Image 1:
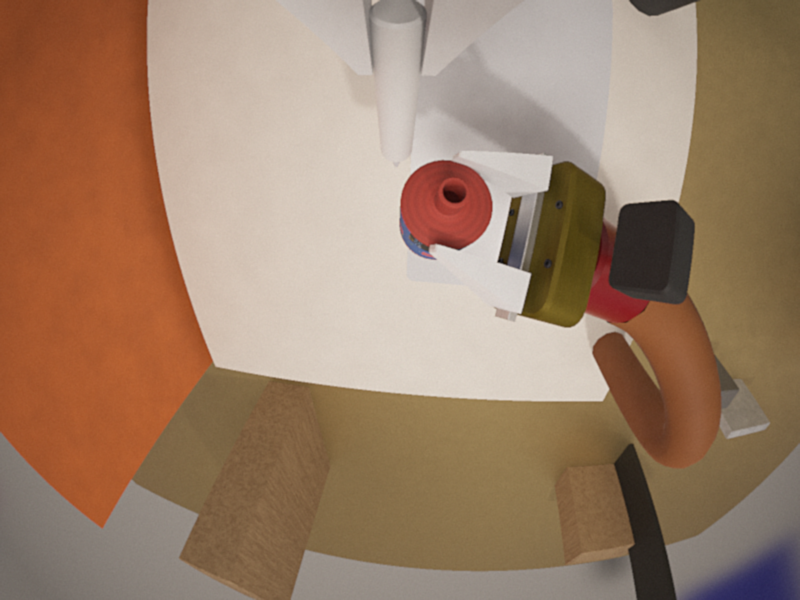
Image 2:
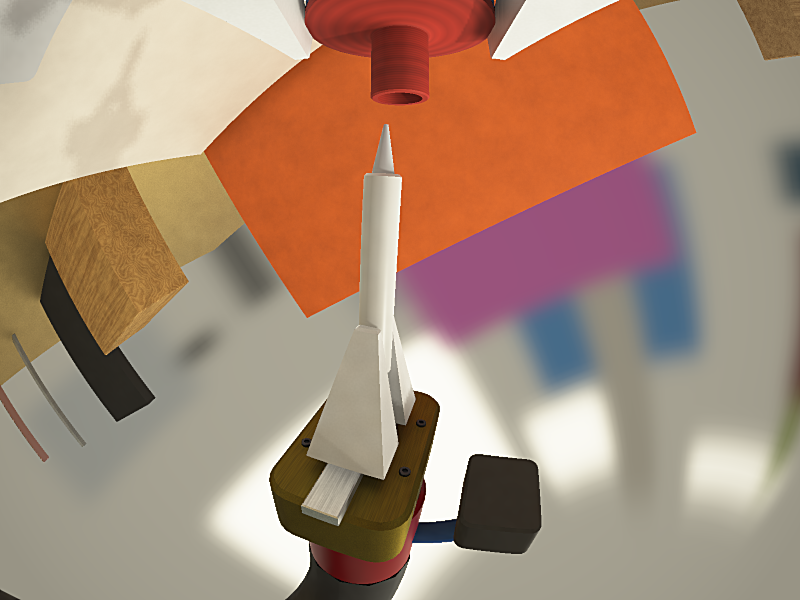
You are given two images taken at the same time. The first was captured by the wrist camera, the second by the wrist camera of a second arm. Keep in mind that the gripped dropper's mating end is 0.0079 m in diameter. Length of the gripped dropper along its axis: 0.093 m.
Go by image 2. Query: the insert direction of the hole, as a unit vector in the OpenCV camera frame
[0.00, -0.95, -0.32]
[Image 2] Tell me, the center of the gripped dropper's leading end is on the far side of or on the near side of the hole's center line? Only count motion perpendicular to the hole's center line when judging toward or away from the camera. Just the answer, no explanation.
far side
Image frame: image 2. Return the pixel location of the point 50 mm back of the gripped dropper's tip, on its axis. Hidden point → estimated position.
(378, 264)
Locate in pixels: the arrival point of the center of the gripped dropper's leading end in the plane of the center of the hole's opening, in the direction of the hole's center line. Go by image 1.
(396, 166)
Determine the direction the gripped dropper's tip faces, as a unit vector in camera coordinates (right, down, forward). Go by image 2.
[0.06, -0.94, -0.33]
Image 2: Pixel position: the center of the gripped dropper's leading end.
(386, 124)
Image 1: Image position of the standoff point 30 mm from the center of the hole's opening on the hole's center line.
(467, 171)
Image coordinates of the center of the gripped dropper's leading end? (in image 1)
(396, 165)
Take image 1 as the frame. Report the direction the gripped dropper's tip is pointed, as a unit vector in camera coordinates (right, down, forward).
[-0.01, 0.02, 1.00]
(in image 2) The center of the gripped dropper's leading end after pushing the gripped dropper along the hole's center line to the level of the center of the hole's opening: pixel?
(386, 121)
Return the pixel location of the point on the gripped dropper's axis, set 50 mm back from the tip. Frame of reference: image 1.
(396, 107)
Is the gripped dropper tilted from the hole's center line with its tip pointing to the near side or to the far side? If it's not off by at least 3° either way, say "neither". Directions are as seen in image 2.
neither
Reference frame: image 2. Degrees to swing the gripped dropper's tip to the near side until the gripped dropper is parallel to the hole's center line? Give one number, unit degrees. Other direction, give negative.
-1
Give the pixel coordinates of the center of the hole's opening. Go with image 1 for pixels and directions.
(454, 191)
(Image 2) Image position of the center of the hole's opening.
(399, 98)
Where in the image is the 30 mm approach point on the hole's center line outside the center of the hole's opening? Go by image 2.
(399, 210)
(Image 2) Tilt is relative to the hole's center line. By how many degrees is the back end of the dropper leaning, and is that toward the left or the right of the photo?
3°, toward the left.
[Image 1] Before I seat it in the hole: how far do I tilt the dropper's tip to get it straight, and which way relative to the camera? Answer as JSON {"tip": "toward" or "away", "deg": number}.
{"tip": "away", "deg": 3}
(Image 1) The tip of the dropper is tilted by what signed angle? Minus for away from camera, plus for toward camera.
+3°
